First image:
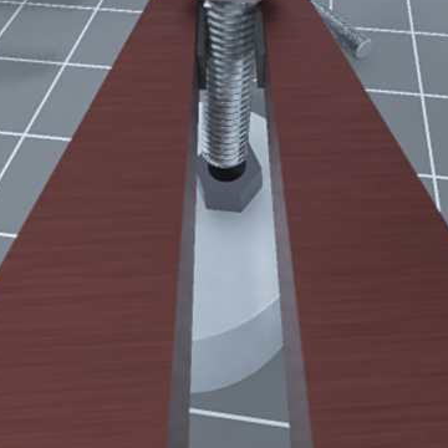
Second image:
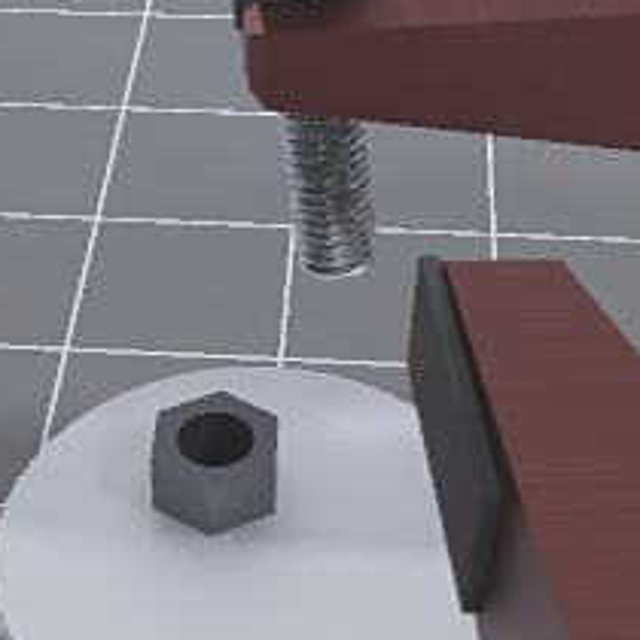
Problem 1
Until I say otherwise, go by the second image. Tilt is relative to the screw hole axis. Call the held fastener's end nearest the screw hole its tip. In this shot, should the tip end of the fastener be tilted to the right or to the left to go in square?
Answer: It should be tilted to the left.
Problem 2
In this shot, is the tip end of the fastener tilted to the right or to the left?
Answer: It's tilted to the right.
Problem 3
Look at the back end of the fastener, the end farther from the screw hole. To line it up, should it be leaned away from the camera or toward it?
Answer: Toward it
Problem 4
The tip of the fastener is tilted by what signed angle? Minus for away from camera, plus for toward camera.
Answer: +4°
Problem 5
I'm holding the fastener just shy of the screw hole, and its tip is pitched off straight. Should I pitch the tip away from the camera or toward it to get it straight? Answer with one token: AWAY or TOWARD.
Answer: AWAY
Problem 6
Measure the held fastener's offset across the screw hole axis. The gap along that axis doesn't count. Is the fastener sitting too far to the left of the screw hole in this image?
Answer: No
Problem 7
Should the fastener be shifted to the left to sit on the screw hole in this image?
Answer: Yes
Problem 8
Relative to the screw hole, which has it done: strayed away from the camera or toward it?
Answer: away
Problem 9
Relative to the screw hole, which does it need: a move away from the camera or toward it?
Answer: toward
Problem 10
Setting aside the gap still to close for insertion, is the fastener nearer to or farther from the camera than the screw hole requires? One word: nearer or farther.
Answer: farther
